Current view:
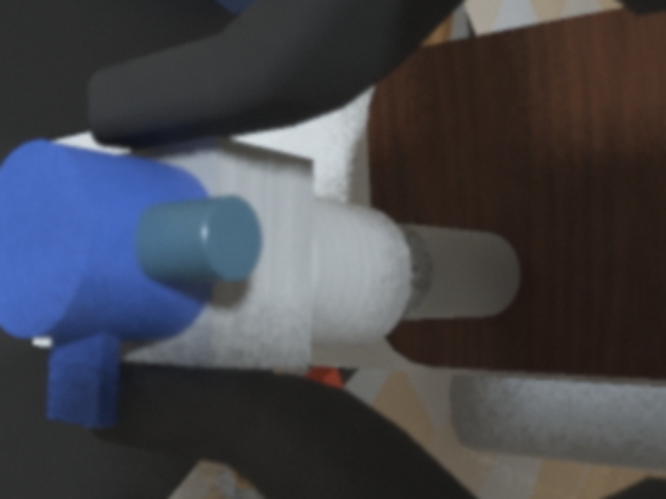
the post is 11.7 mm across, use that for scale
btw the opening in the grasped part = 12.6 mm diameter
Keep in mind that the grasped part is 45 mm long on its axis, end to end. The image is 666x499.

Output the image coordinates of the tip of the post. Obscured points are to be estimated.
(393, 271)
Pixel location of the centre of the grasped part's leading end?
(355, 277)
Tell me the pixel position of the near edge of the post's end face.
(432, 272)
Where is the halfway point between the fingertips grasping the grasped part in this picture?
(123, 255)
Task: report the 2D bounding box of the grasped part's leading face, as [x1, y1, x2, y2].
[302, 207, 412, 347]
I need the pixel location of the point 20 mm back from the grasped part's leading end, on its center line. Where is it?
(237, 262)
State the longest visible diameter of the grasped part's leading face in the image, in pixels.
141
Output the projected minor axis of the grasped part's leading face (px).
110
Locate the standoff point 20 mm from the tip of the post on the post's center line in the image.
(290, 267)
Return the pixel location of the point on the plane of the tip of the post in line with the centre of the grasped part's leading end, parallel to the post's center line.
(402, 278)
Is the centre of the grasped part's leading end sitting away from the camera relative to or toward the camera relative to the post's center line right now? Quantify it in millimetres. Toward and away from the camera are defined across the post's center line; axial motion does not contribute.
1.4 mm toward
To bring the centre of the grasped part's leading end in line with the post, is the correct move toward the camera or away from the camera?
Away
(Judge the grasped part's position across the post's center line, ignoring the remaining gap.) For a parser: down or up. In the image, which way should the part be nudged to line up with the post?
up
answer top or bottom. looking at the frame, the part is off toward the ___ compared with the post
bottom
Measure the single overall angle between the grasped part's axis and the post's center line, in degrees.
3
